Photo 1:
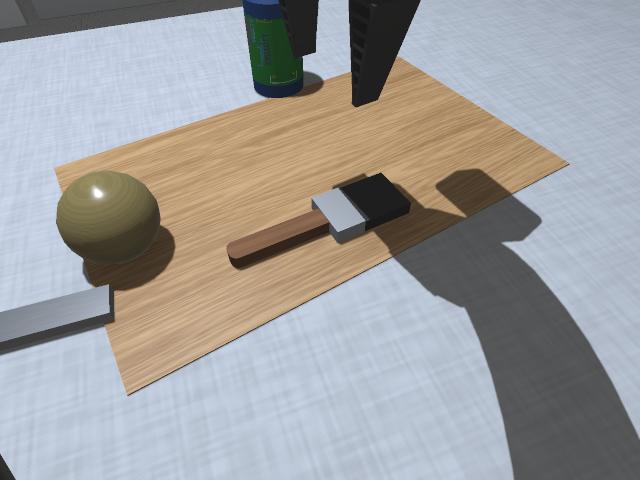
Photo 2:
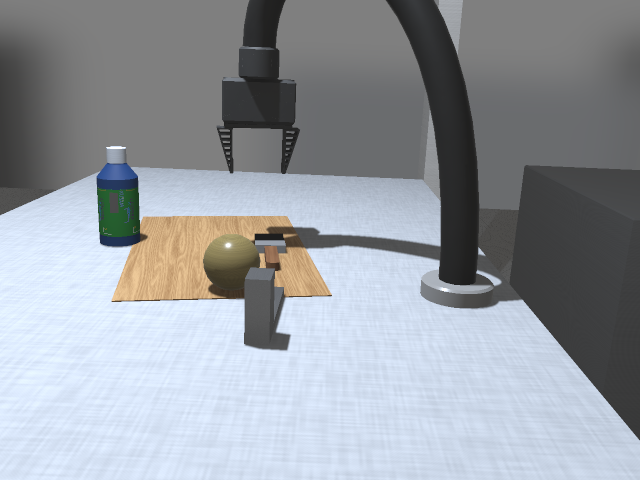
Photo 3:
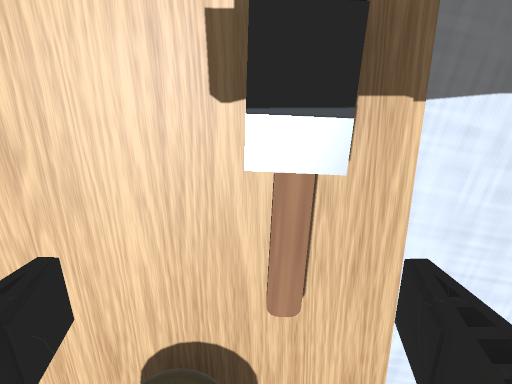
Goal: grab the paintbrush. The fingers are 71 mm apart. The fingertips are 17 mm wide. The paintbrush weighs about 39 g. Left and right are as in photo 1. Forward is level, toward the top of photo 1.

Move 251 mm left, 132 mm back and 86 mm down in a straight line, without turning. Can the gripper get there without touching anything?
No.
